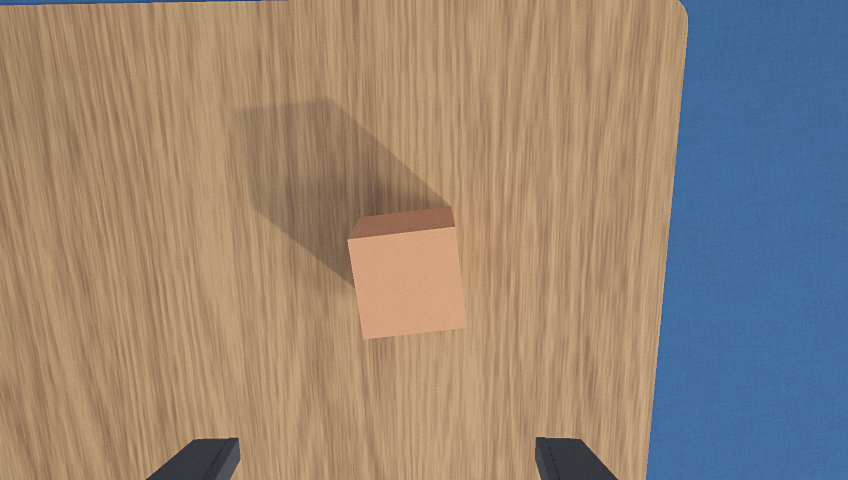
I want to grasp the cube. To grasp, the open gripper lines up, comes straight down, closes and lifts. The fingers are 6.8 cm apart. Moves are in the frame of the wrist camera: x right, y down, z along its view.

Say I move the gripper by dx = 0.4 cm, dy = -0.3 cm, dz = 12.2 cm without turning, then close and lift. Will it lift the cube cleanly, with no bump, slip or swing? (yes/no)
no

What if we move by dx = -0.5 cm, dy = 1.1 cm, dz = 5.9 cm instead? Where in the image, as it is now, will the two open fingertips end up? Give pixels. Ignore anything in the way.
(283, 414) and (485, 414)

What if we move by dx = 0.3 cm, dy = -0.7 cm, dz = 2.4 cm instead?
(280, 390) and (528, 389)
